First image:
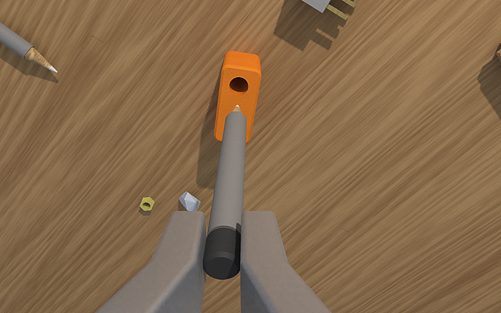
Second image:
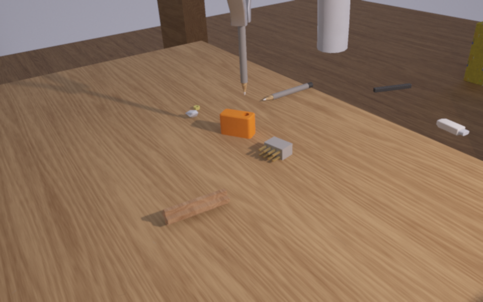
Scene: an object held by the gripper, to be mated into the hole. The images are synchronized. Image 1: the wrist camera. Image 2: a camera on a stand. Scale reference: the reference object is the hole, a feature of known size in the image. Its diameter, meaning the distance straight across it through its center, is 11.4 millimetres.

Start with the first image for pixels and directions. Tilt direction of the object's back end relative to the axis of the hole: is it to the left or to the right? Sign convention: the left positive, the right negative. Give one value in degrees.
1
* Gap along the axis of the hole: 31 mm
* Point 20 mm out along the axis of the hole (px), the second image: (244, 102)
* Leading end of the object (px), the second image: (244, 94)
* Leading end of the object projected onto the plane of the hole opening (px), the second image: (245, 114)

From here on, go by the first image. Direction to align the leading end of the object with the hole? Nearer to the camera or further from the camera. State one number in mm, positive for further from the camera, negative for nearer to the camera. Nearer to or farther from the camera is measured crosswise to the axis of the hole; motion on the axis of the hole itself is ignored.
0

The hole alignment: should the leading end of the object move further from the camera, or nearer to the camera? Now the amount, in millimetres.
0 mm
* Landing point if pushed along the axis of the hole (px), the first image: (238, 86)
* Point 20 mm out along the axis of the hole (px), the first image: (237, 98)
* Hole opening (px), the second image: (245, 114)
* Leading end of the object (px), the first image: (237, 105)
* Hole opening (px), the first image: (238, 86)

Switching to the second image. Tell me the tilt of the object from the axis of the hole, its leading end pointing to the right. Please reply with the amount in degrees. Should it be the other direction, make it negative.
0
